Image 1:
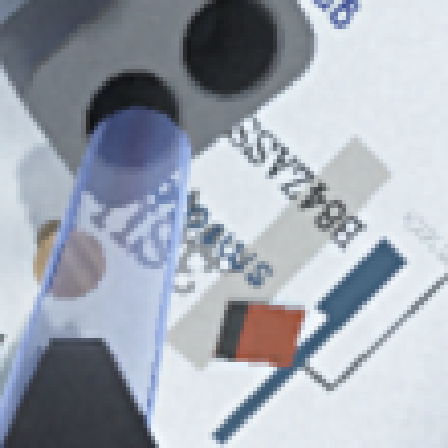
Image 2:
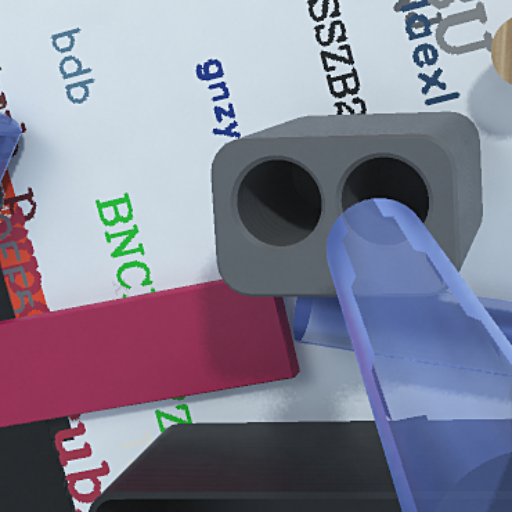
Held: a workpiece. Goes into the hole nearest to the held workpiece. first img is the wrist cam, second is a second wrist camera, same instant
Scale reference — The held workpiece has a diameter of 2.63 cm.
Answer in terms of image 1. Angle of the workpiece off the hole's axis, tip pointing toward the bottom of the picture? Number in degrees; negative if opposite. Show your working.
Tip at (139, 158)
50 mm back along its center line: (115, 253)
If it were straight, that would be at (191, 221)
The difference has a component of 32.7 px toward the bottom of the picture
At about 4.55 px/mm, that's 32.7 / 4.55 = 7.2 mm
Its back end leans asin(7.2 / 50) = 8° that way, so its tip points toward the top of the picture
So: -8
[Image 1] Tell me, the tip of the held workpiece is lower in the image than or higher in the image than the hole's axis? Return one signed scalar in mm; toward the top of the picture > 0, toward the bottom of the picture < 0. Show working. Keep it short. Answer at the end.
Tip at (139, 158), hole at (133, 121)
Gap along the axis ≈ 39.0 mm
Pushed straight in, it lands at (108, 121)
Its miss has a component of 1.1 px toward the top of the picture
Scale that way ≈ 3.65 px/mm
Offset = 1.1 / 3.65 = 0.3 mm
So: 0.3
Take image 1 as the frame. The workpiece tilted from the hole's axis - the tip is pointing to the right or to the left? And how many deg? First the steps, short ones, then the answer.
Tip at (139, 158)
50 mm back along its center line: (115, 253)
If it were straight, that would be at (191, 221)
The difference has a component of 71.0 px to the left
At about 4.62 px/mm, that's 71.0 / 4.62 = 15.4 mm
Its back end leans asin(15.4 / 50) = 18° that way, so its tip points to the right
So: right, 18°
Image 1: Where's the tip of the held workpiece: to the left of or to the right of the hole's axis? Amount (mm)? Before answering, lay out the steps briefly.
Tip at (139, 158), hole at (133, 121)
Gap along the axis ≈ 39.0 mm
Pushed straight in, it lands at (108, 121)
Its miss has a component of 25.5 px to the left
Scale that way ≈ 3.53 px/mm
Offset = 25.5 / 3.53 = 7.2 mm
So: left, 7.2 mm
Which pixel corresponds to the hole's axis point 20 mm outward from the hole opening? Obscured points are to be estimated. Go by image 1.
(150, 139)
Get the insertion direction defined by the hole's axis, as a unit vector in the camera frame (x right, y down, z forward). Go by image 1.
[-0.15, -0.49, 0.86]
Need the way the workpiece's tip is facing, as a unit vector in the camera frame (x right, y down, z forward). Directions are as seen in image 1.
[0.17, -0.60, 0.78]
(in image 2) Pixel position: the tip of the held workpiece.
(376, 247)
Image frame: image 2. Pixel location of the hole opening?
(383, 202)
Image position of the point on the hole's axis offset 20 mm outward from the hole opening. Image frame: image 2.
(369, 215)
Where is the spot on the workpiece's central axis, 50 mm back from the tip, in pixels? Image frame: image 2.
(410, 314)
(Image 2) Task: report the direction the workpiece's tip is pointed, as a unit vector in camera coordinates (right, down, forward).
[-0.20, -0.15, 0.97]
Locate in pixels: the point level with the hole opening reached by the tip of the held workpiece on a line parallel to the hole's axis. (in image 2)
(403, 216)
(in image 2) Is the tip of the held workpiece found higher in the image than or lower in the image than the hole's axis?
lower
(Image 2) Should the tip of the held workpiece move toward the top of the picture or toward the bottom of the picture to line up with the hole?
up
